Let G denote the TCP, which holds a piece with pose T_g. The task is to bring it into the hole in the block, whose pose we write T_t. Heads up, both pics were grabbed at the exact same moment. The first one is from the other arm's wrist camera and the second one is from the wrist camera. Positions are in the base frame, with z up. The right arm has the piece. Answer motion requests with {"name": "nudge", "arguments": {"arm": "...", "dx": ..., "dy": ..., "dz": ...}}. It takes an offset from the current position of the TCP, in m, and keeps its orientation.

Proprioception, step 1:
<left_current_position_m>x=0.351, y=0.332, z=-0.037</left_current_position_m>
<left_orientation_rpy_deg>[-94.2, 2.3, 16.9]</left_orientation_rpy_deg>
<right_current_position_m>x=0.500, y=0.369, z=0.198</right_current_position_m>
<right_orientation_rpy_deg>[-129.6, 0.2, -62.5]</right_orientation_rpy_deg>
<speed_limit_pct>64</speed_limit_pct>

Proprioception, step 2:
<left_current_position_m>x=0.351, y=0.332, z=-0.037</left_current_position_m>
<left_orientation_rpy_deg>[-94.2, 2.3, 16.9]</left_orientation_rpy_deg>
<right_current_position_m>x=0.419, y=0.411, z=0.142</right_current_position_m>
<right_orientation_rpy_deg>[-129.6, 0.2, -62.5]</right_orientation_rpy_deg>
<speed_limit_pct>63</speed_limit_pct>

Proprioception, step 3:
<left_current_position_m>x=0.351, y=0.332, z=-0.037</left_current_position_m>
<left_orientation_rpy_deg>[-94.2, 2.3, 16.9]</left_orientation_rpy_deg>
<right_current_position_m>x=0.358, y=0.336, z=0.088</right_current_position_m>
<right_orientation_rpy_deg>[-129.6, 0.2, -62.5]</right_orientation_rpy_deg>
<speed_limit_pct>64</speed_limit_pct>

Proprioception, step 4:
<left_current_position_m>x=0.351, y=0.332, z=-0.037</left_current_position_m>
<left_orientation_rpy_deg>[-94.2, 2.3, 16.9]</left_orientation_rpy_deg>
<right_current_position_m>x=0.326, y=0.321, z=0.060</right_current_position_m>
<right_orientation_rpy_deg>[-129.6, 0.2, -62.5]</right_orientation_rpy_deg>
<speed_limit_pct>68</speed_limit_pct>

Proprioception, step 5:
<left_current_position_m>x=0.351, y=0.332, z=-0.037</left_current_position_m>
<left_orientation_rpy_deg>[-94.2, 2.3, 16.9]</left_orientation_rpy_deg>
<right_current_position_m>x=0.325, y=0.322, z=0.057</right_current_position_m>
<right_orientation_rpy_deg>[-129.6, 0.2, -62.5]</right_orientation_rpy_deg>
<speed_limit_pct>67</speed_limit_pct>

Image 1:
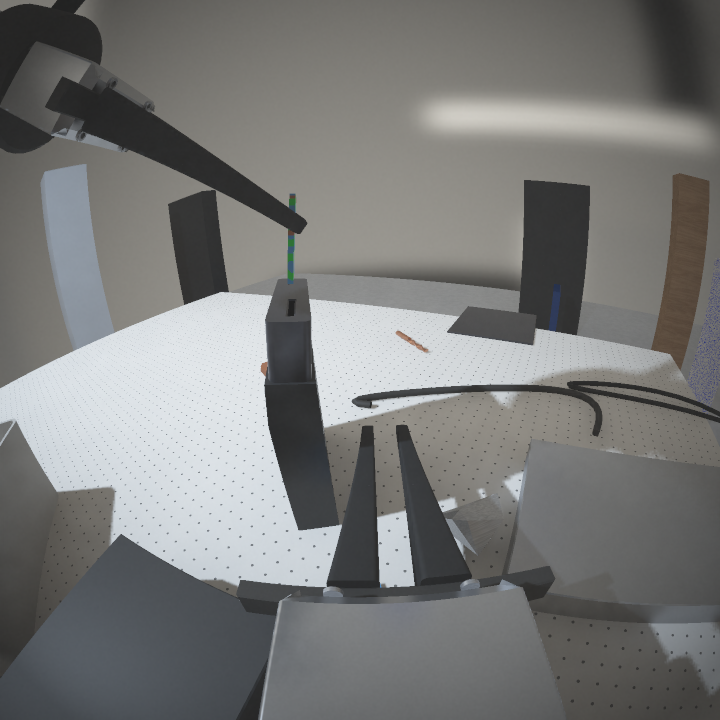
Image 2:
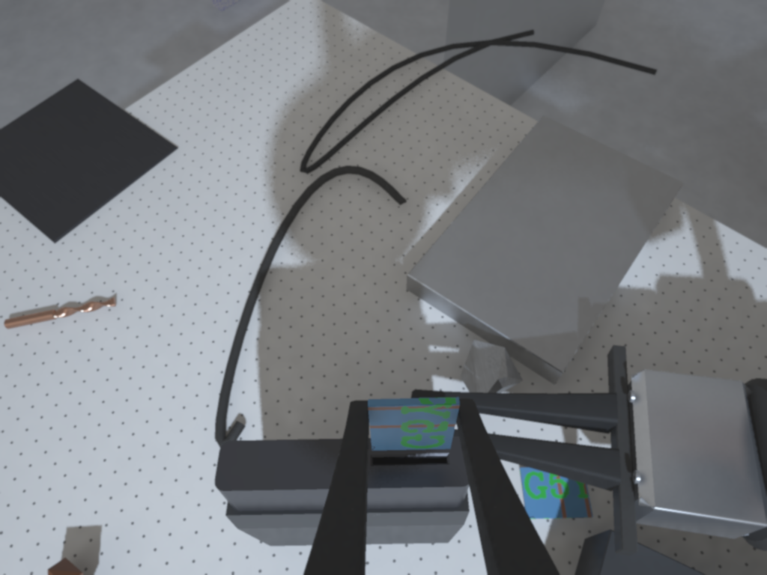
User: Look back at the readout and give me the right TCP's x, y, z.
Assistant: x=0.325, y=0.322, z=0.057
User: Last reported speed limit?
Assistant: 67%
